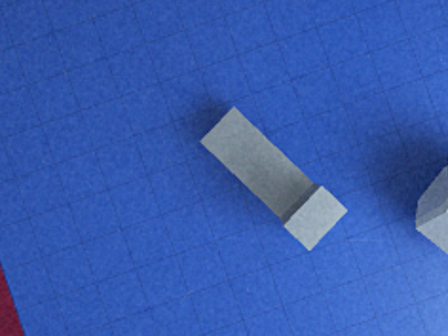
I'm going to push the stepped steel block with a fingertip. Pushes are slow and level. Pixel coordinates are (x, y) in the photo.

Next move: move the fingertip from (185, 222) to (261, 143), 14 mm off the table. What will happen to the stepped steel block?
It slides, and turns clockwise by about 35° (seen from above).
